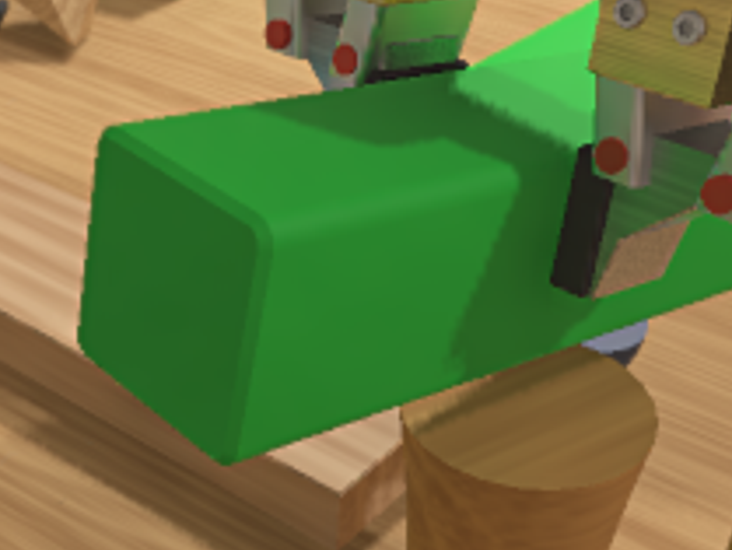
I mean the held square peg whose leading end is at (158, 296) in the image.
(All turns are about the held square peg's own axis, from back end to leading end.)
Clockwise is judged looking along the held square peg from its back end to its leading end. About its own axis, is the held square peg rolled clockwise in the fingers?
no

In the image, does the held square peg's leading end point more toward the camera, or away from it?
toward

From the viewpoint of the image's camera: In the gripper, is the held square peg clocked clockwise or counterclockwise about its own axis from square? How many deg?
4° clockwise

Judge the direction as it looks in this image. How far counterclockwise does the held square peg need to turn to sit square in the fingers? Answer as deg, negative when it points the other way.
4
